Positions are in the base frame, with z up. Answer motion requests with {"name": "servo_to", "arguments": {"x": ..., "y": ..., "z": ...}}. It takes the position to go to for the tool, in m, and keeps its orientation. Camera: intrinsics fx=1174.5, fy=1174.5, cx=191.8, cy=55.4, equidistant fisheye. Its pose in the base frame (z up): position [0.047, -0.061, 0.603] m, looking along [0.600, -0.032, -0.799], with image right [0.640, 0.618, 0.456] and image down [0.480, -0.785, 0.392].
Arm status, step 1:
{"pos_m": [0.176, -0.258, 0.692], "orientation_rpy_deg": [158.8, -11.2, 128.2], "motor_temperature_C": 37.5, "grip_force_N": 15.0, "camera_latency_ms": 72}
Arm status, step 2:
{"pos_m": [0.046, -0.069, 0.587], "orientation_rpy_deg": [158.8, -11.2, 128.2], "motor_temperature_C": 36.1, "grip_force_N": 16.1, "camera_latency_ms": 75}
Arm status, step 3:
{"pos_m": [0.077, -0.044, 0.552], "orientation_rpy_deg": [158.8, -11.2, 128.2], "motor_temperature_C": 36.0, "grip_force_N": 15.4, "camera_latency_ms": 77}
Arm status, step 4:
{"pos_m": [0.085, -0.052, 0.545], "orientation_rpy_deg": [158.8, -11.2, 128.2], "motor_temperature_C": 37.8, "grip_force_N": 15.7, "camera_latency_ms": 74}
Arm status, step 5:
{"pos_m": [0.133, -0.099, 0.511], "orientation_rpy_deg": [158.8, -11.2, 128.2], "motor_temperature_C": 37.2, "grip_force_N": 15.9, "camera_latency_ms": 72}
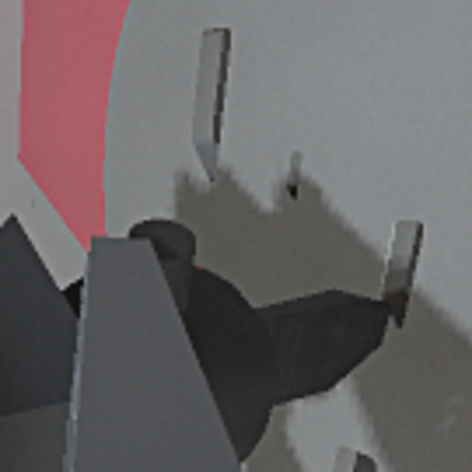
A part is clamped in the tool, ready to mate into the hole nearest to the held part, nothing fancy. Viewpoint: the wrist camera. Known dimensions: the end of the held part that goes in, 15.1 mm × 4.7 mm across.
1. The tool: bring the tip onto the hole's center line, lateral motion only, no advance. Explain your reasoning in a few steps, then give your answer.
Now at [0.133, -0.099, 0.511]
Move by [-0.003, 0.004, -0.003]
x: 0.133 - 0.003 = 0.130
y: -0.099 + 0.004 = -0.095
z: 0.511 - 0.003 = 0.508
=> {"name": "servo_to", "arguments": {"x": 0.130, "y": -0.095, "z": 0.508}}
